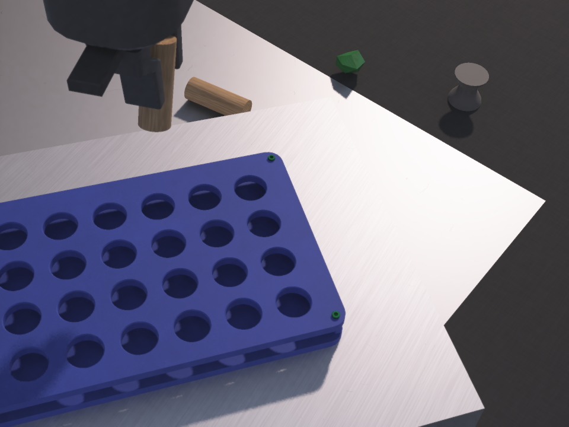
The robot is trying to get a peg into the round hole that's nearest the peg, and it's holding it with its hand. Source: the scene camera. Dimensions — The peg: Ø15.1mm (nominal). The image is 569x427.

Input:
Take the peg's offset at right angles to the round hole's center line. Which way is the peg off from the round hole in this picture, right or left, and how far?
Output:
Right, 1.9 mm
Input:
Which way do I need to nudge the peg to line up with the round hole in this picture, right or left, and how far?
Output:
Left, 1.9 mm
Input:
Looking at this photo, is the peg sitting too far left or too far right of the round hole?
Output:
It's sitting too far right.
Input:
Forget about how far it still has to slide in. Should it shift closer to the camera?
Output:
No
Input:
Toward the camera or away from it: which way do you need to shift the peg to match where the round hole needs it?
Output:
Away
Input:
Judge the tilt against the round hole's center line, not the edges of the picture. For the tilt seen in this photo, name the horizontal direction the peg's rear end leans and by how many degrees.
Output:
Right, 7°
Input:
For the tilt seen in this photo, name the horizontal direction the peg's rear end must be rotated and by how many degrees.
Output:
Left, 7°
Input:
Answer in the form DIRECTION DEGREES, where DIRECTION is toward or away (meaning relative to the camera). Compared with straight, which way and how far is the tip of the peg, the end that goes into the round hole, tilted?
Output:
toward 19
